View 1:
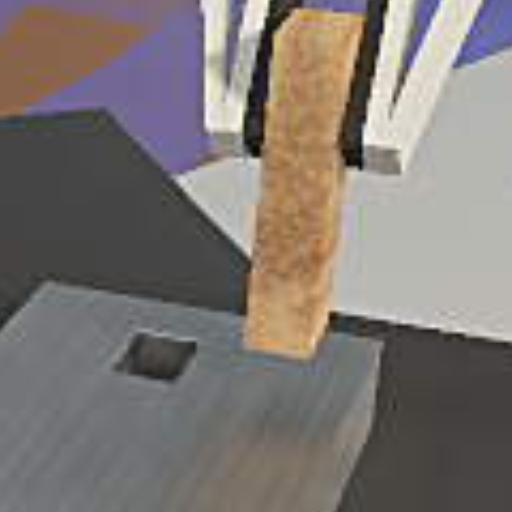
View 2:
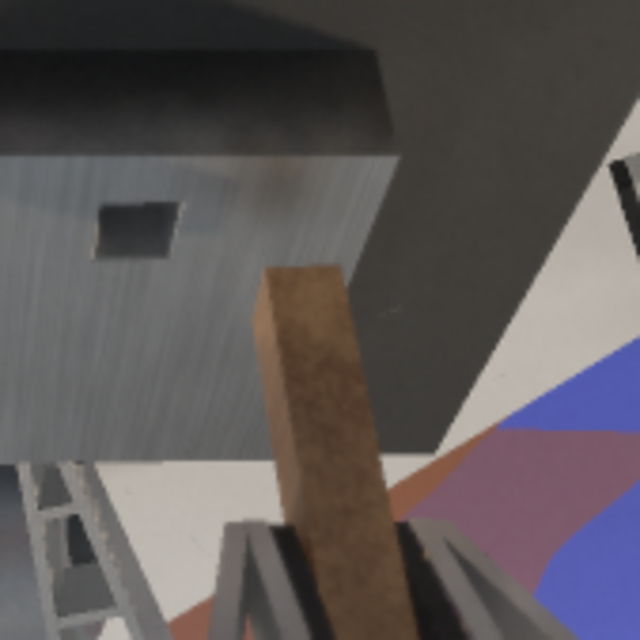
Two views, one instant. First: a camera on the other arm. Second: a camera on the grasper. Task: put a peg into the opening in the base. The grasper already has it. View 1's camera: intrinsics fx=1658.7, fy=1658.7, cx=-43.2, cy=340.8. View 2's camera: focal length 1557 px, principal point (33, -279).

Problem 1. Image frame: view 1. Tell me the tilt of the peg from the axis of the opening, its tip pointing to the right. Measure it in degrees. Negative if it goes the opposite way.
-1
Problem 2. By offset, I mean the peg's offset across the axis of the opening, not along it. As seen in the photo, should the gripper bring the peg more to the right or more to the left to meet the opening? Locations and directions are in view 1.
It should bring it more to the left.
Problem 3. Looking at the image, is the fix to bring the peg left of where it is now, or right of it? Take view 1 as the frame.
The fix is to bring it left.
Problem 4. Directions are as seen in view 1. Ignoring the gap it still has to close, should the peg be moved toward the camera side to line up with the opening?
No
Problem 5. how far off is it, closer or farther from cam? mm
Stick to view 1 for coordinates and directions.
closer, 3.4 mm
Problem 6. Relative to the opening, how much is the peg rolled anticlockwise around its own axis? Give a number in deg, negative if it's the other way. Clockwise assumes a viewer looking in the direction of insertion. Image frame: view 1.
2
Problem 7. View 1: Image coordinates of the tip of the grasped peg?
(286, 333)
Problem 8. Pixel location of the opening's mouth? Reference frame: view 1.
(156, 355)
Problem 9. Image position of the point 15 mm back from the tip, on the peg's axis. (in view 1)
(303, 180)
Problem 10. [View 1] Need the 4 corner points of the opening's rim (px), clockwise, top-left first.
(139, 330), (201, 341), (173, 382), (109, 369)
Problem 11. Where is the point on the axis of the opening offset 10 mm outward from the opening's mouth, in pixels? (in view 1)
(161, 260)
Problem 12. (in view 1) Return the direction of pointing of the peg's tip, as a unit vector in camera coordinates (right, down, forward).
[-0.01, 0.89, 0.46]
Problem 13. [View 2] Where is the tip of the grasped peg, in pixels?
(295, 292)
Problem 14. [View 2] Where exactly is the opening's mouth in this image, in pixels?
(136, 232)
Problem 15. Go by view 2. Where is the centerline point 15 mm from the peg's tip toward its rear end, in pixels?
(331, 490)
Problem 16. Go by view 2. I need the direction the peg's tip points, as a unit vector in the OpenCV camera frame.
[-0.05, -0.69, 0.72]
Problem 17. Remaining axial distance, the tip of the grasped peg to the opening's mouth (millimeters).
5.0 mm
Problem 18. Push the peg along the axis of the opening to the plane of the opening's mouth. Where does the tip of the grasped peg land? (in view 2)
(286, 233)
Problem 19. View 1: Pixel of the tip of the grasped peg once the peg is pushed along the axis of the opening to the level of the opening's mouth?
(282, 381)
